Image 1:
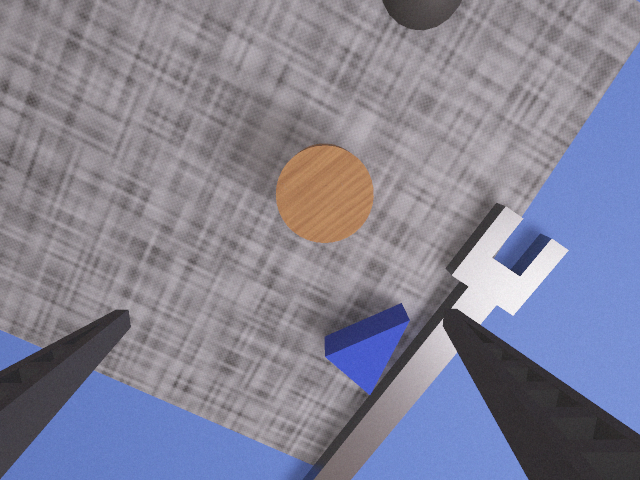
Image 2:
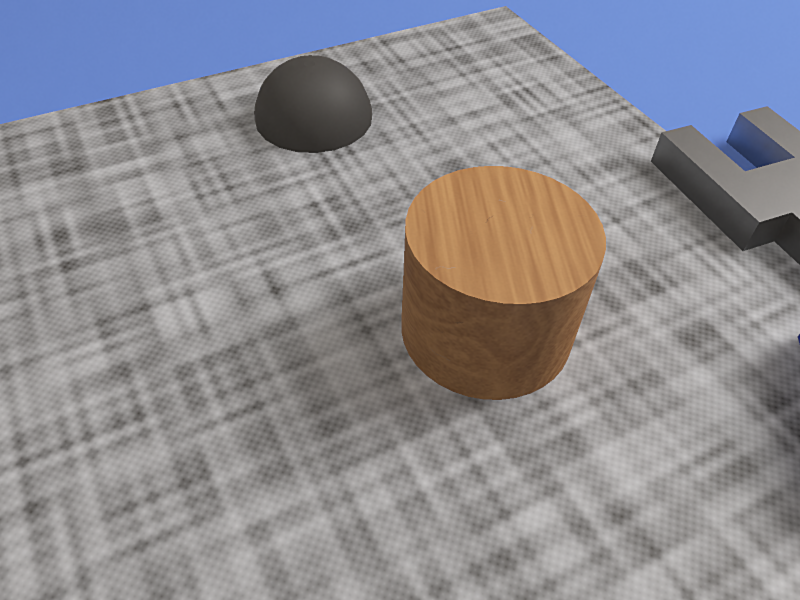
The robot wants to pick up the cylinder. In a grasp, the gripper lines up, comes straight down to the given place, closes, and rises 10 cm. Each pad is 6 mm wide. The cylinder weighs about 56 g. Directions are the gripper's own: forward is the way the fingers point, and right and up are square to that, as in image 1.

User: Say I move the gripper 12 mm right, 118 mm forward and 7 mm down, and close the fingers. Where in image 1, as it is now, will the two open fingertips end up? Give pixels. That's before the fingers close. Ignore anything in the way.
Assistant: (245, 238) and (403, 237)

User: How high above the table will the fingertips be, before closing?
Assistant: 34 mm

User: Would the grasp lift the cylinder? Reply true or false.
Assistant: false

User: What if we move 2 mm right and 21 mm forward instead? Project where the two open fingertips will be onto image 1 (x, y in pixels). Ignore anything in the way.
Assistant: (164, 290) and (431, 289)

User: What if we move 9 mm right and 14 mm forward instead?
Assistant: (177, 298) and (458, 297)
